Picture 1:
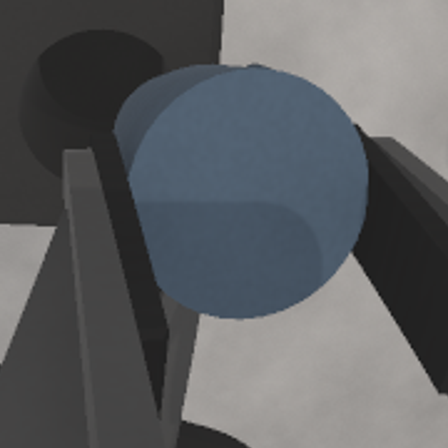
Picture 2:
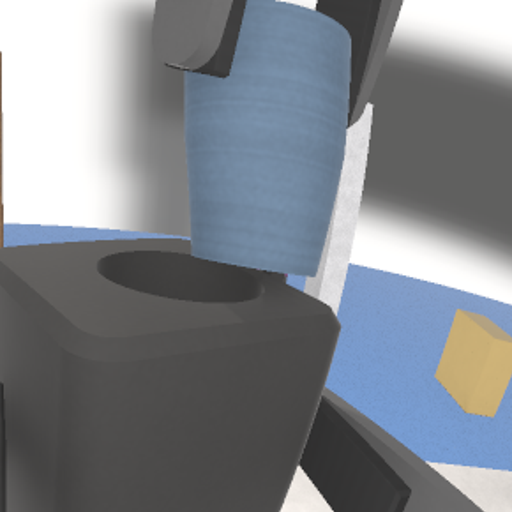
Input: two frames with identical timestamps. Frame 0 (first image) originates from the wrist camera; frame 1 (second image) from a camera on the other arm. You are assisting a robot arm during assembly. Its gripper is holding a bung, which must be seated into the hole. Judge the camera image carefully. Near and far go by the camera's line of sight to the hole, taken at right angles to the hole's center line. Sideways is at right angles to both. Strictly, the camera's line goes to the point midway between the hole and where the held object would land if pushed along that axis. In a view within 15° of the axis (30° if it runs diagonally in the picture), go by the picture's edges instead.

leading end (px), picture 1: (177, 138)
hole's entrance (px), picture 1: (101, 111)
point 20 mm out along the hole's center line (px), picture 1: (100, 164)
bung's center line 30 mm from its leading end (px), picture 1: (246, 193)
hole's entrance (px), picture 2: (180, 272)
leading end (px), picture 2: (253, 264)
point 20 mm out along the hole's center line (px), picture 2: (194, 114)
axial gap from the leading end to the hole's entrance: 1.7 mm
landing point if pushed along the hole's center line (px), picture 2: (251, 276)
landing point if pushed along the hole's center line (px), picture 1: (176, 134)
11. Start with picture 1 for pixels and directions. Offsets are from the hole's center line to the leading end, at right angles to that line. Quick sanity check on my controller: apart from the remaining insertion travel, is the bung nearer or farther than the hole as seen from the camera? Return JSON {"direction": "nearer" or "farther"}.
{"direction": "farther"}
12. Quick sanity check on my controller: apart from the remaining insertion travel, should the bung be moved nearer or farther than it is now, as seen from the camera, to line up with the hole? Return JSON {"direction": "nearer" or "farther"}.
{"direction": "nearer"}
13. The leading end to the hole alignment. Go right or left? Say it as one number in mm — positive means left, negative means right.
9.2
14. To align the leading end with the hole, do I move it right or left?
left
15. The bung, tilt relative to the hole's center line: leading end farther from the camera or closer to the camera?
farther
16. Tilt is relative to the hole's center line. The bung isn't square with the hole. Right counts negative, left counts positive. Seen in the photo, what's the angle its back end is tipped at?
-7.4°
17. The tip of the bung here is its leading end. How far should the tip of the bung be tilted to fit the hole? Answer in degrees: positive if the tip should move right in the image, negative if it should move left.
+7.4°
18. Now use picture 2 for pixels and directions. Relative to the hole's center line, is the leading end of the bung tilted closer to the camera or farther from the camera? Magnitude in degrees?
closer, 10.4°
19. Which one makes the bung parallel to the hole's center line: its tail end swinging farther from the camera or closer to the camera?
closer
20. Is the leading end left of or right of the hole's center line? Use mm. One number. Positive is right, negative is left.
9.3
